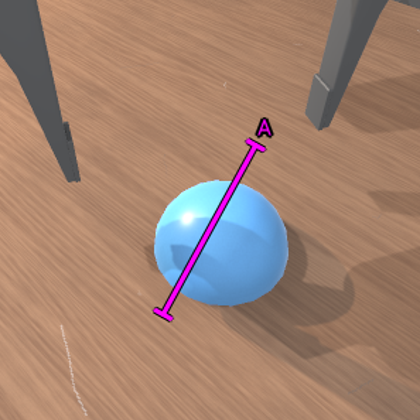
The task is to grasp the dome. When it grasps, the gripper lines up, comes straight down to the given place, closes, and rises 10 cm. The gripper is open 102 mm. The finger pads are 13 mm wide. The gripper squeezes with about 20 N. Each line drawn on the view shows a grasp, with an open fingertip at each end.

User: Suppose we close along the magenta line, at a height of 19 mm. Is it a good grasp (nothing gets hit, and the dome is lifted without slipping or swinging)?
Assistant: No.
